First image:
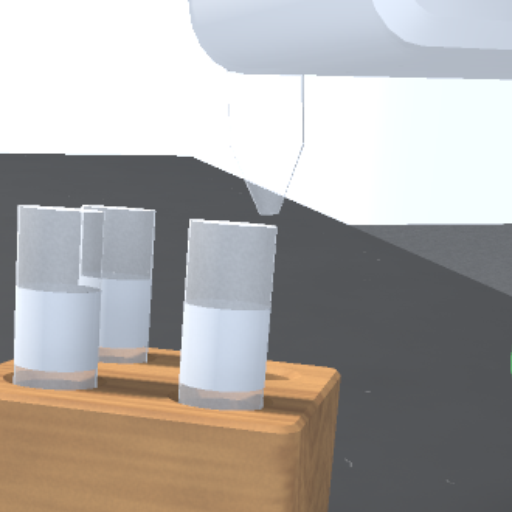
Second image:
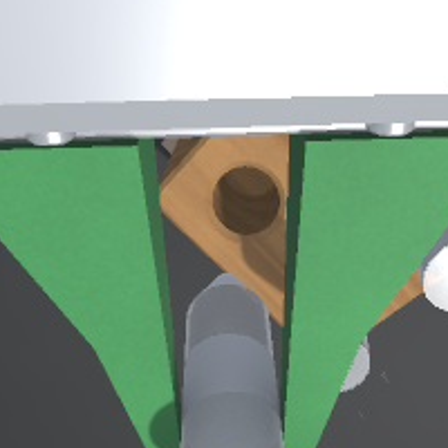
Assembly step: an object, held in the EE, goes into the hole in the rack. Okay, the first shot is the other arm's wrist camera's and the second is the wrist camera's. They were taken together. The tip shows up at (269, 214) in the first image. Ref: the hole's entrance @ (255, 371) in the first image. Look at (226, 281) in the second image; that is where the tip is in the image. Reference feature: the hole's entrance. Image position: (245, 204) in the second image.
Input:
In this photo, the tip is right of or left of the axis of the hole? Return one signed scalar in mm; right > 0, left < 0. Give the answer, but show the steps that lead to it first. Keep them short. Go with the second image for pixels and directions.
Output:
Tip at (226, 281), hole at (245, 204)
Gap along the axis ≈ 42.0 mm
Pushed straight in, it lands at (238, 213)
Its miss has a component of 5.9 px left
Scale that way ≈ 3.27 px/mm
Offset = 5.9 / 3.27 = 1.8 mm
Answer: -1.8

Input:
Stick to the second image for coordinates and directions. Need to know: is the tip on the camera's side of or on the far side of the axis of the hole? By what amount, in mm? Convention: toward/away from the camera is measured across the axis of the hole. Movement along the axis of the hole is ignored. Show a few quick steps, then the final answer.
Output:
The second image: tip at (226, 281), hole at (245, 204)
The first image: tip at (269, 214), hole at (255, 371)
Let g be the gap along the axis, d the offset away from the second image's camera, and s the offset to the right in the second image
s ≈ -1.8 mm
In the second image it looks 18.9 mm out along the axis: 0.38 g + 0.92 d + 0.01 s = 18.9
In the first image it looks 42.0 mm out along the axis: 0.98 g + 0.16 d - 0.07 s = 42.0
Solving: g = 42.2 mm, d = 3.1 mm
Answer: 3.1 mm to the far side

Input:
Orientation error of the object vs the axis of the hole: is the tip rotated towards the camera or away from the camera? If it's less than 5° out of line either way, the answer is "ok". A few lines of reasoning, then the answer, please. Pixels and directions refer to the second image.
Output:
If it were straight, the object would be seen about 29° from end-on
It's seen about 31° from end-on
Its rear end leans 31 - 29 = 2° away from the camera, so its tip points towards the camera
Answer: ok

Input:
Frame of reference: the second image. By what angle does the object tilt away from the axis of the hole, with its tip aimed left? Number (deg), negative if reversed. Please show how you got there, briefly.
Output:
Tip at (226, 281)
50 mm back along its center line: (230, 412)
If it were straight, that would be at (205, 405)
The difference has a component of 26.5 px right
At about 4.92 px/mm, that's 26.5 / 4.92 = 5.4 mm
Its rear end leans asin(5.4 / 50) = 6° that way, so its tip points left
Answer: 6
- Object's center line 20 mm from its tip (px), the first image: (266, 136)
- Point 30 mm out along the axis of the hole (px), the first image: (264, 260)
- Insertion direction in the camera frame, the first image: [-0.08, 0.97, 0.22]
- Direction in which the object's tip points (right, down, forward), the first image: [0.03, 0.97, 0.24]
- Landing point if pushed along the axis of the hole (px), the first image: (256, 369)

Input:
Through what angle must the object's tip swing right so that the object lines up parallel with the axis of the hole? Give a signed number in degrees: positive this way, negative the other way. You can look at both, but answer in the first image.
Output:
-6

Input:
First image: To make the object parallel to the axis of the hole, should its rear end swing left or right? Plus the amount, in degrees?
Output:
6° right

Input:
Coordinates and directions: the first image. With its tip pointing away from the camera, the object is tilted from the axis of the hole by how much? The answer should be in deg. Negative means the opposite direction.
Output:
1

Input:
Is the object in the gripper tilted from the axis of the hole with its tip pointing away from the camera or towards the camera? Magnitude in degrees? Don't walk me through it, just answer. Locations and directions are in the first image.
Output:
1° away
